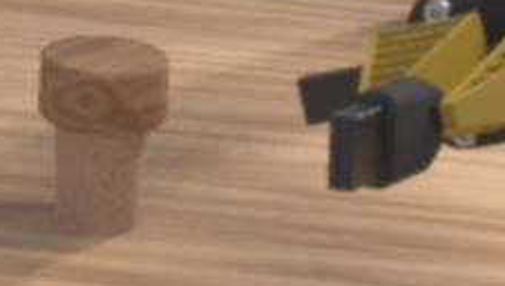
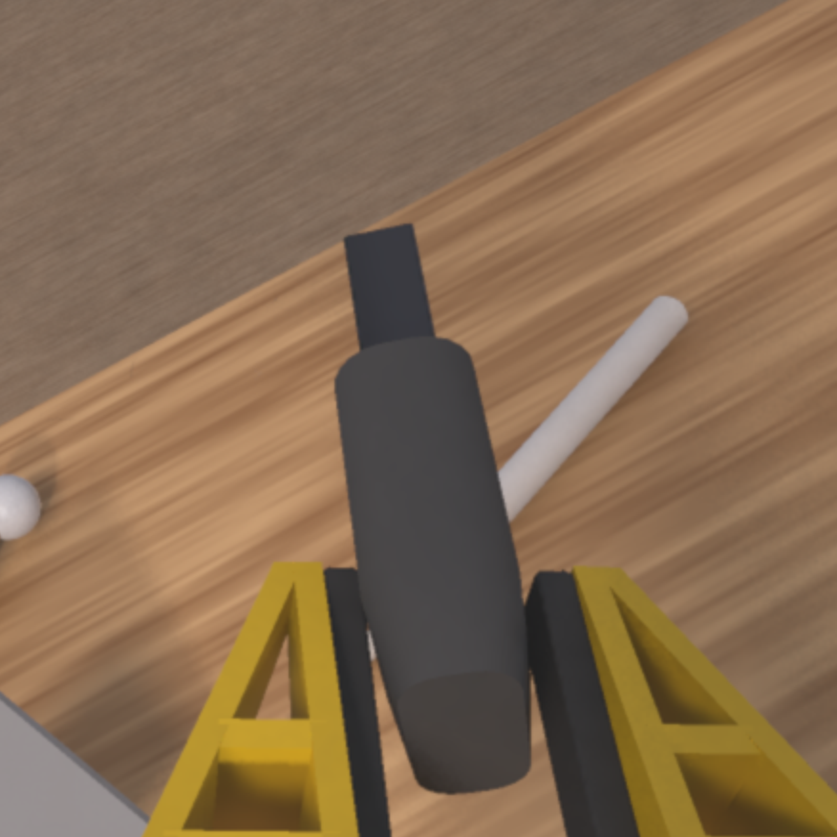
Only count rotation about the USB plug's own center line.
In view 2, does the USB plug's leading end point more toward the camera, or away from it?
Away

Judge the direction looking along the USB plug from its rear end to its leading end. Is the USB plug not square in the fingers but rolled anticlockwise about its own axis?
Yes

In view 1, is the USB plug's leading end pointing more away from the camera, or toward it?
Toward
